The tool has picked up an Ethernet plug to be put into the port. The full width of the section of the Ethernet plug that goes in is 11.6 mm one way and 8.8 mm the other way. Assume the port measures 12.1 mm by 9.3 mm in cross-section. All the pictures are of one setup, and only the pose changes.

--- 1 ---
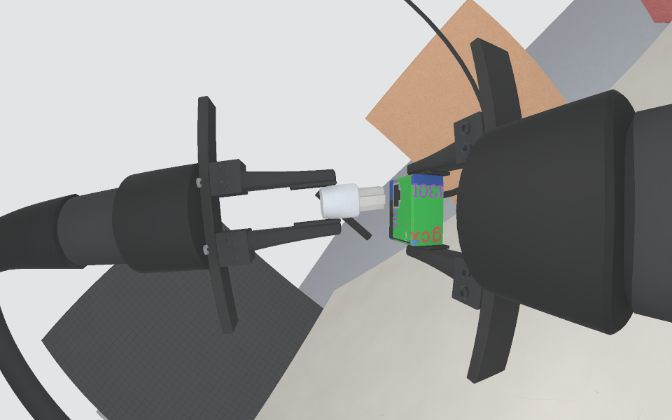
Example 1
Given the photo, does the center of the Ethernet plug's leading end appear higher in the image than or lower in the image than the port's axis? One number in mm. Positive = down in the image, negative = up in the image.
+1.2

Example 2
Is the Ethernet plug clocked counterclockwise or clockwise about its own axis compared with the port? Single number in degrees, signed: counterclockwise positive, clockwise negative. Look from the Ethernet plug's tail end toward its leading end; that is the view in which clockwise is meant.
-15

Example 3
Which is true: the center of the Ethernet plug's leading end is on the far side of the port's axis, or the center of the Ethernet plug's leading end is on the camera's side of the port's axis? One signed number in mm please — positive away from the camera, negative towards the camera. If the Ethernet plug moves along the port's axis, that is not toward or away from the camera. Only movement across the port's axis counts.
+4.5
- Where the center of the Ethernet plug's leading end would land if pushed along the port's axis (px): [393, 197]

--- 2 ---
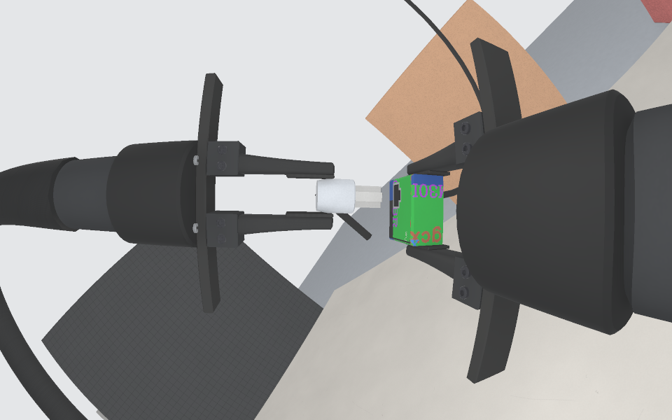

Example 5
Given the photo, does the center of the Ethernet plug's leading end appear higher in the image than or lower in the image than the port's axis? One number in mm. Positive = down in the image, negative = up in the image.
+1.2

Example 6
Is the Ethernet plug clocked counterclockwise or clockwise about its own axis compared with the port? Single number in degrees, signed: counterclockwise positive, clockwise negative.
-2

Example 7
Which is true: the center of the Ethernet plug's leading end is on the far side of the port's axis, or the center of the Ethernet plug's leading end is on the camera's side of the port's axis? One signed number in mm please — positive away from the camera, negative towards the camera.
+2.2
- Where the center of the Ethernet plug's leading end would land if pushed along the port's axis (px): [394, 197]

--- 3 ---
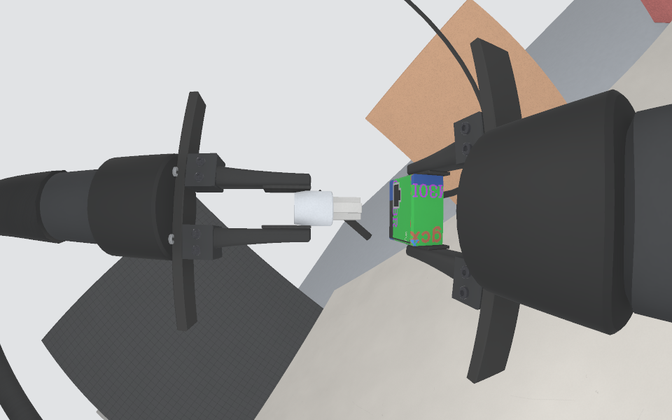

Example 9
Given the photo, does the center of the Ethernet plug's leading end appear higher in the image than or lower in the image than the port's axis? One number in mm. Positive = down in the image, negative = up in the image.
+7.7

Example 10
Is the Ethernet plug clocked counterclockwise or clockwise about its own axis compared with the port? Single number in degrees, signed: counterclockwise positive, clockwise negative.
+6

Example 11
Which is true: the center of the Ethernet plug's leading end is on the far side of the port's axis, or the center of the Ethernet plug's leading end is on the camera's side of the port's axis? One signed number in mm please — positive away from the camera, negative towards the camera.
+0.3
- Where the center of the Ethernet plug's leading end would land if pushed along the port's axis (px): [395, 209]

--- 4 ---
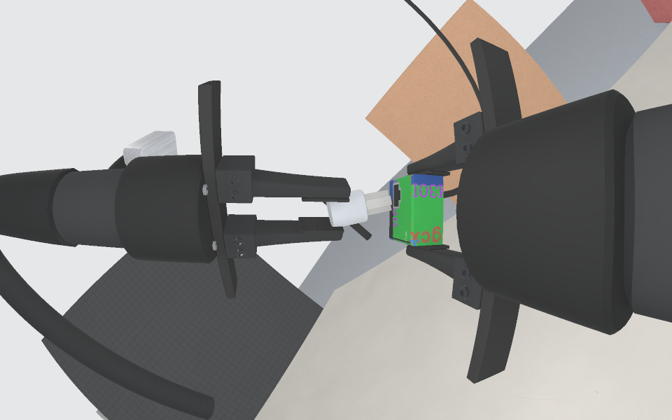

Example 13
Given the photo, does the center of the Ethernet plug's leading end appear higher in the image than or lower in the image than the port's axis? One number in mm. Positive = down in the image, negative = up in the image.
+2.7

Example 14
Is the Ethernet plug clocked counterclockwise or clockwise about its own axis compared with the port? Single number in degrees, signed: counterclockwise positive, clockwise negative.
-1

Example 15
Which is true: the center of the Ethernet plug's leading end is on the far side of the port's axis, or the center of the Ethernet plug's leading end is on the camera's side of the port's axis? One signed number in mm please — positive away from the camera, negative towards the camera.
+5.9
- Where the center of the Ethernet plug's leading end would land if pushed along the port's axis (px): [392, 200]

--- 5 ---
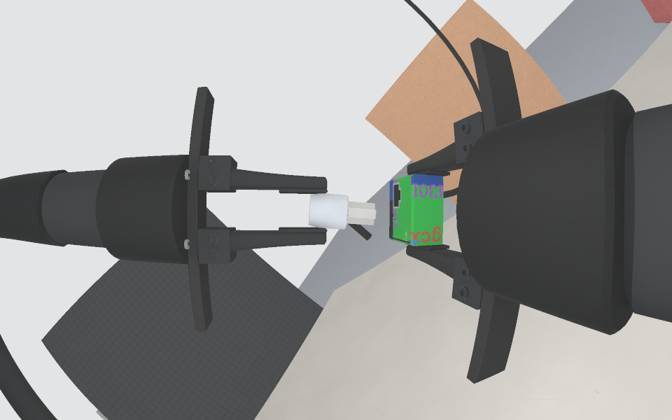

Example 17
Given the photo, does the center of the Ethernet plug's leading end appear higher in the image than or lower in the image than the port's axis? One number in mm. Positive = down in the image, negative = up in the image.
+10.4

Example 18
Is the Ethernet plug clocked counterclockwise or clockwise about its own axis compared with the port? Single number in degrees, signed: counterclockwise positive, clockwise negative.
0

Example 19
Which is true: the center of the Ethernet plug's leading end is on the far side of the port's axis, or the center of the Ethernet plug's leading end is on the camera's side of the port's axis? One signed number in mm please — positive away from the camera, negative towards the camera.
+0.4
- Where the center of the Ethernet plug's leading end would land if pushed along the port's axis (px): [395, 214]

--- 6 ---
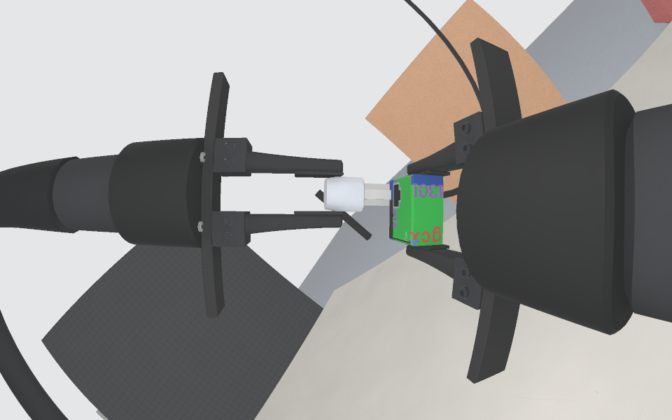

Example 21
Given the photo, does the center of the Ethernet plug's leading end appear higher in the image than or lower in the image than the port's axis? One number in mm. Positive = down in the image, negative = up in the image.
0.0

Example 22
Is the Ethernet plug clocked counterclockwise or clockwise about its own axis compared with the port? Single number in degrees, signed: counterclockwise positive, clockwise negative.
0

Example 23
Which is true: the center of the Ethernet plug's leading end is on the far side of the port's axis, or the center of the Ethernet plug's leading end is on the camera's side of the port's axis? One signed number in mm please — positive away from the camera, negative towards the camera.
0.0
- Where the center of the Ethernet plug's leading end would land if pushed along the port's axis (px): [396, 195]

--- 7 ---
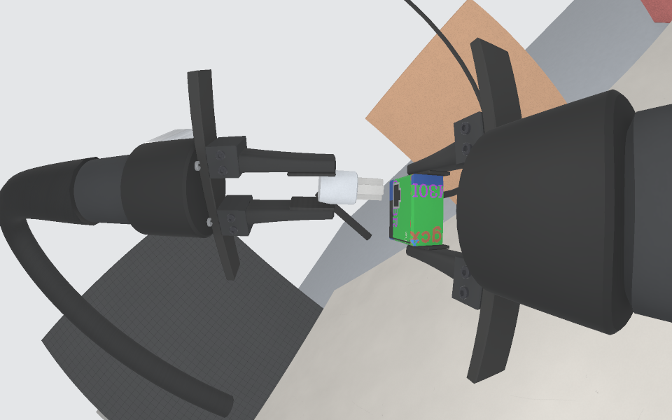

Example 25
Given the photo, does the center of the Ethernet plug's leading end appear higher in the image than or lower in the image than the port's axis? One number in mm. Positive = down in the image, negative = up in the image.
-3.1

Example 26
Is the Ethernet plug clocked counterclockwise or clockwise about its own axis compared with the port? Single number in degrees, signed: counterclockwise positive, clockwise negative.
-9

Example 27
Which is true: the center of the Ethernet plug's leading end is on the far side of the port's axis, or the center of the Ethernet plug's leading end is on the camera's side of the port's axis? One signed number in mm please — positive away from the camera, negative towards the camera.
+3.8
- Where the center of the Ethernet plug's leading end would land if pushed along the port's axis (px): [393, 189]

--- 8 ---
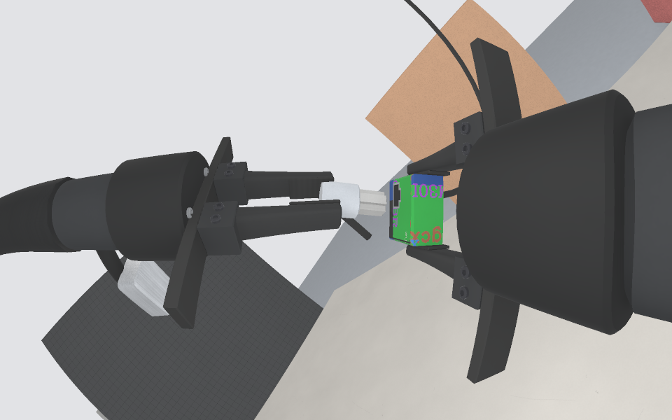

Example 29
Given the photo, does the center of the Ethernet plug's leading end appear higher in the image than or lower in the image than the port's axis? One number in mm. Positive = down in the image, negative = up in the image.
+5.0

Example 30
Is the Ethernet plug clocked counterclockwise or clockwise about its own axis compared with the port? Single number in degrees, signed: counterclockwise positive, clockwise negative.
+24
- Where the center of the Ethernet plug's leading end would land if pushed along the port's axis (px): [396, 204]
